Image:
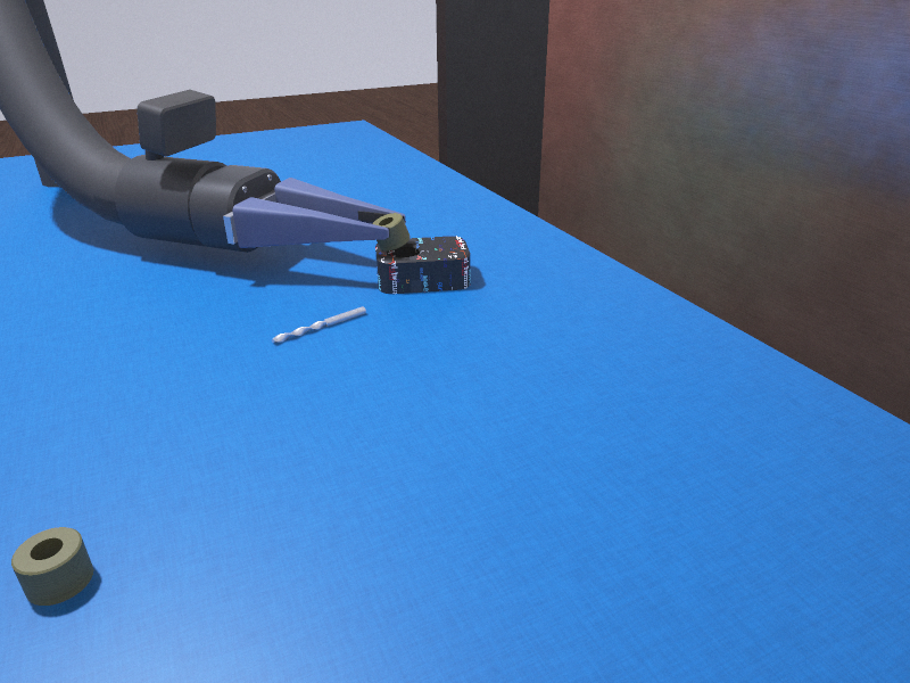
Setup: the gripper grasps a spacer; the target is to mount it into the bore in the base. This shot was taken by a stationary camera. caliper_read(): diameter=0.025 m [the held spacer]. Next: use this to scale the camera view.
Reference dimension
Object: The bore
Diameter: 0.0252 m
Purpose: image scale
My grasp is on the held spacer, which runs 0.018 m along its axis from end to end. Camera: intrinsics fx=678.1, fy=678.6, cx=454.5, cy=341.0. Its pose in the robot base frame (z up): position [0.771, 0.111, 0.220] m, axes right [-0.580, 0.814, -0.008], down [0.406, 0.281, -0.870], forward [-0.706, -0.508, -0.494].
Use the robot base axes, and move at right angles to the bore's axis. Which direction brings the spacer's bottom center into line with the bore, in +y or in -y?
+y
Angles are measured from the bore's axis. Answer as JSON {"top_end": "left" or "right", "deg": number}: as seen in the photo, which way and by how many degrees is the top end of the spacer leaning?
{"top_end": "left", "deg": 19}
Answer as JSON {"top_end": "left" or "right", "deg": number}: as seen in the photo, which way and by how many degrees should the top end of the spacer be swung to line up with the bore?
{"top_end": "right", "deg": 19}
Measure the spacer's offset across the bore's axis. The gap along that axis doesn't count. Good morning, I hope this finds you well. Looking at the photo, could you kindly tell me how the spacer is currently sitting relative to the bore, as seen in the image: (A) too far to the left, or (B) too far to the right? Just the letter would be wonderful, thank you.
A
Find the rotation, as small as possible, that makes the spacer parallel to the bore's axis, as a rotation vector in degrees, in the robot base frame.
[-10, -16, 0]
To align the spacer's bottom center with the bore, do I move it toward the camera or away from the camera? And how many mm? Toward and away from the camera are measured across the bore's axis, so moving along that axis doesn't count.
Hard to tell from this view: somewhere between 5.0 mm toward and 5.0 mm away. I'd look again from closer, or from another side.
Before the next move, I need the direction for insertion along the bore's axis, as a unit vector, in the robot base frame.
[0.00, 0.00, -1.00]
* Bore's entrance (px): [403, 250]
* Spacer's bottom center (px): [394, 241]
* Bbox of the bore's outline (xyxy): [386, 244, 419, 256]
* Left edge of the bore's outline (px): [386, 250]
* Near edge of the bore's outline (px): [403, 256]
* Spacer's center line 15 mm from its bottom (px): [387, 224]
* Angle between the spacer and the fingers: 76°
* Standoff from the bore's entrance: 5.9 mm
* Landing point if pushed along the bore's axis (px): [395, 248]
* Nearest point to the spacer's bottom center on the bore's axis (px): [402, 242]
